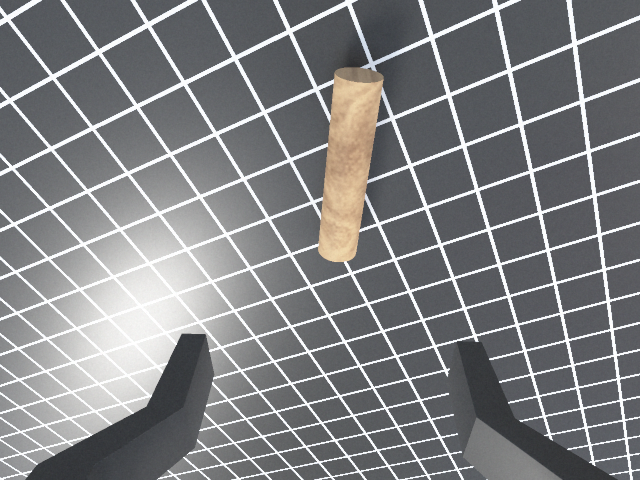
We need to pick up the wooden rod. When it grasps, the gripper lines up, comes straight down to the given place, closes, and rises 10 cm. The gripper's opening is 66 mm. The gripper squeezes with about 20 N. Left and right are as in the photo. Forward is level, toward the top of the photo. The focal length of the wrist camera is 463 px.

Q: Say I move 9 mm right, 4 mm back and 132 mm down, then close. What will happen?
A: It slips out as the fingers close.

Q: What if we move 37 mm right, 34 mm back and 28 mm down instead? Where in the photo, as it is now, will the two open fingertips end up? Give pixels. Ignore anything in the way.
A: [340, 360] and [523, 365]

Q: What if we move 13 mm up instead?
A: [198, 397] and [461, 405]
